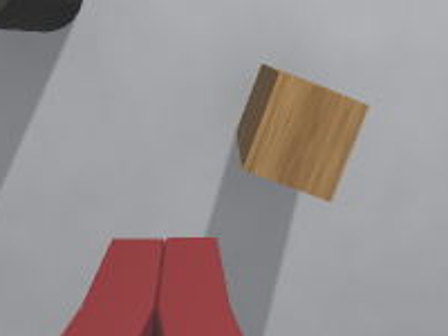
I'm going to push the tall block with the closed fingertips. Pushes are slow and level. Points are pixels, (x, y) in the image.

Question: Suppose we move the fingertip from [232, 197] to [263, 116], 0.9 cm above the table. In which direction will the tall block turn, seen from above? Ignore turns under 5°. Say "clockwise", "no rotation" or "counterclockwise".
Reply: clockwise
